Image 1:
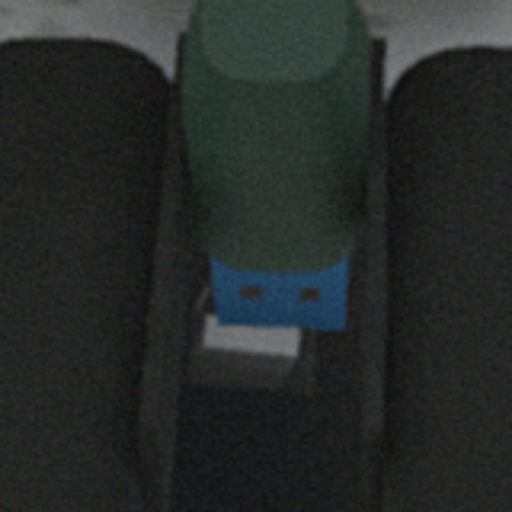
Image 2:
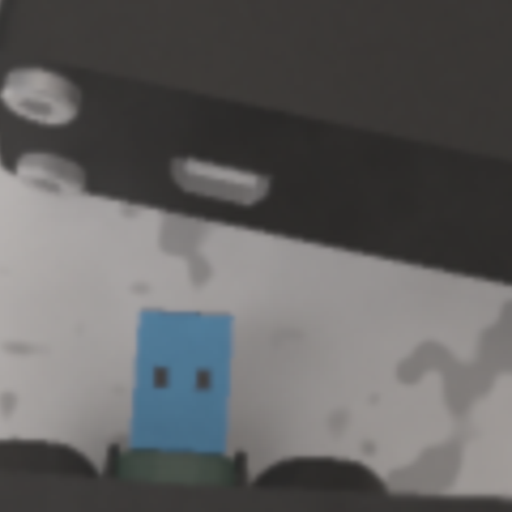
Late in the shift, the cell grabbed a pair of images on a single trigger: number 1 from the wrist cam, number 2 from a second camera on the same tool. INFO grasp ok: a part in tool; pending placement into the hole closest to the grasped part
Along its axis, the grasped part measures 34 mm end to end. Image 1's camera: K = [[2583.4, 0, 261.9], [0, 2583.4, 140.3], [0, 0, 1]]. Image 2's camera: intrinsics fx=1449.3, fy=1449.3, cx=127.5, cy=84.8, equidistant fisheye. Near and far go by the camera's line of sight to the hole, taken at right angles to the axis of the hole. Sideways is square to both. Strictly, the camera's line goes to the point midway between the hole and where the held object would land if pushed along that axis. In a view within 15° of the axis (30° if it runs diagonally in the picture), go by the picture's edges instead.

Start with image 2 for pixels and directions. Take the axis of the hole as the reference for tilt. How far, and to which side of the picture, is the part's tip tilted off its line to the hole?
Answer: 9.2° to the left
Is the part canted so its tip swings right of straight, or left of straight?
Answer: Left
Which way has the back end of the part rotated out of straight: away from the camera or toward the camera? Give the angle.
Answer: Away from the camera, 5.1°
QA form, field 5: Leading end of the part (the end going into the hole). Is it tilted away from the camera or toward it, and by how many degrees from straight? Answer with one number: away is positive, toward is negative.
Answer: -5.1°
